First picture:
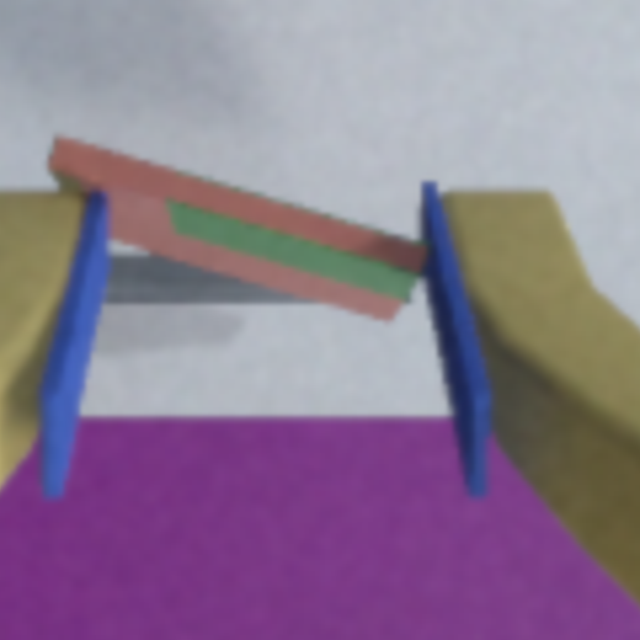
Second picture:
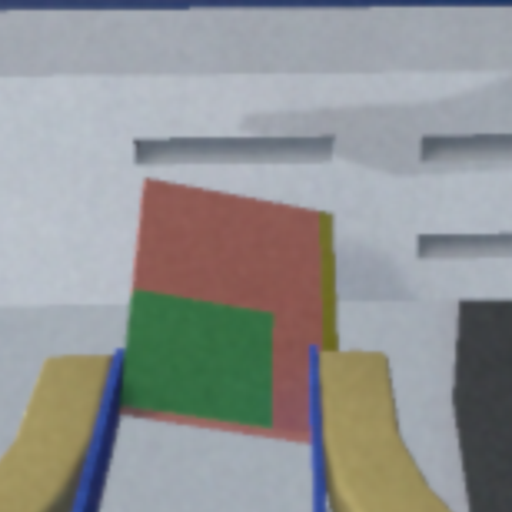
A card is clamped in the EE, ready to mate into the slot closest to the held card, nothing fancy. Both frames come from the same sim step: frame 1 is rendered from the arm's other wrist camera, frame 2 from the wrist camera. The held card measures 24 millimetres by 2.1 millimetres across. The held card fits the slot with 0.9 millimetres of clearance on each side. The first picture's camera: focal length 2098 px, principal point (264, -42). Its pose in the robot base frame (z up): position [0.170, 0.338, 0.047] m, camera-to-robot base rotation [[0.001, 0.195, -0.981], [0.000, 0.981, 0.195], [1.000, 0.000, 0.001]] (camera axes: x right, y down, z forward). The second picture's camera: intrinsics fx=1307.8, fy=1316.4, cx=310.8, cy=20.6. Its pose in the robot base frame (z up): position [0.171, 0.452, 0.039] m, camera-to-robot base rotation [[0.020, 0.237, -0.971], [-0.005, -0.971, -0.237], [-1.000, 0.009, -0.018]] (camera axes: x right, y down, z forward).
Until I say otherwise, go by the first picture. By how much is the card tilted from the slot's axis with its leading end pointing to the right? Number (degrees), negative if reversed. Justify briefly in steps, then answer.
Leading end at (241, 265)
30 mm back along its center line: (237, 209)
If it were straight, that would be at (237, 338)
The difference has a component of 0.5 px to the right
At about 16.18 px/mm, that's 0.5 / 16.18 = 0.0 mm
Its rear end leans asin(0.0 / 30) = 0° that way
Final answer: 0

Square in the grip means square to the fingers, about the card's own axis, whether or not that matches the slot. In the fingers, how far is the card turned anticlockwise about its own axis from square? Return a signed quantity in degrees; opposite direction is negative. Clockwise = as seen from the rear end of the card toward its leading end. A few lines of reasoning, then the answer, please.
Across its leading end, its midline runs from (91, 220) to (394, 310)
Square in the fingers, that would run from (83, 265) to (400, 265)
So it's rolled about 16° clockwise
Final answer: -16

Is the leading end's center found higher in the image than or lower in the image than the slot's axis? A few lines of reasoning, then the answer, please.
Leading end at (241, 265), slot at (250, 278)
Gap along the axis ≈ 8.0 mm
Pushed straight in, it lands at (242, 249)
Its miss has a component of 29.1 px toward the top of the picture
Scale that way ≈ 12.54 px/mm
Offset = 29.1 / 12.54 = 2.3 mm
Final answer: higher

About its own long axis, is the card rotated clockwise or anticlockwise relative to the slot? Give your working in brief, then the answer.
Across its leading end, its midline runs from (91, 220) to (394, 310)
Matched to the slot, that would run from (83, 265) to (400, 265)
So it's rolled about 17° clockwise
Final answer: clockwise

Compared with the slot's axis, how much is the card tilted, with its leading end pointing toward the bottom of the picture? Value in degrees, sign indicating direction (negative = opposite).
+15

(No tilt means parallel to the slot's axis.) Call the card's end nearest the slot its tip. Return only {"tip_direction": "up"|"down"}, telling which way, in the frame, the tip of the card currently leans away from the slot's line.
{"tip_direction": "down"}

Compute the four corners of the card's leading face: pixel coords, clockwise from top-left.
(95, 207), (398, 296), (390, 323), (86, 233)

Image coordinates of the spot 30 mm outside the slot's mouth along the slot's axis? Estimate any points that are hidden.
(248, 351)

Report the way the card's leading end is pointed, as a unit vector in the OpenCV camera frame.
[0.00, 0.26, 0.97]

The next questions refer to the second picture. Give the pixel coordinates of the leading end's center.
(238, 199)

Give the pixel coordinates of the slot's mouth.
(234, 150)

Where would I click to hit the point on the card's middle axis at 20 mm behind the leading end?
(234, 333)

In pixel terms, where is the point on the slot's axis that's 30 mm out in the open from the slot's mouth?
(225, 292)

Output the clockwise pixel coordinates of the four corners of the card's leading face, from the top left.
(145, 176), (333, 211), (328, 222), (141, 187)

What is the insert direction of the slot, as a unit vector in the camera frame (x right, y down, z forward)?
[-0.02, -0.42, 0.91]

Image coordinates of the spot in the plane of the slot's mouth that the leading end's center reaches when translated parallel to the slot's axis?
(240, 166)
